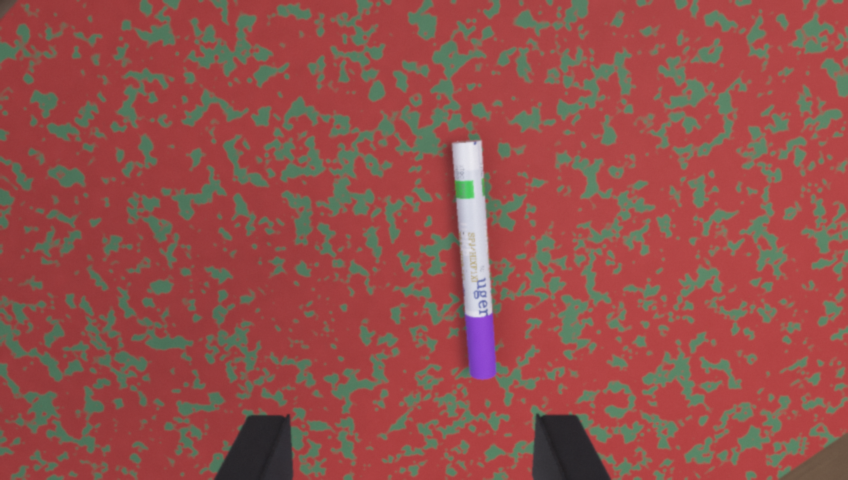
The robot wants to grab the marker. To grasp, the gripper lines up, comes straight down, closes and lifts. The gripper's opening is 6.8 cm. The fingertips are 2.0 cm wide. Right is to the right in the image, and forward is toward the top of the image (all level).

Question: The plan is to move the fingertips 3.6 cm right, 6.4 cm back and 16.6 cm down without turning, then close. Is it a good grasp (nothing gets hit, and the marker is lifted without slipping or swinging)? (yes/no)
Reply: yes
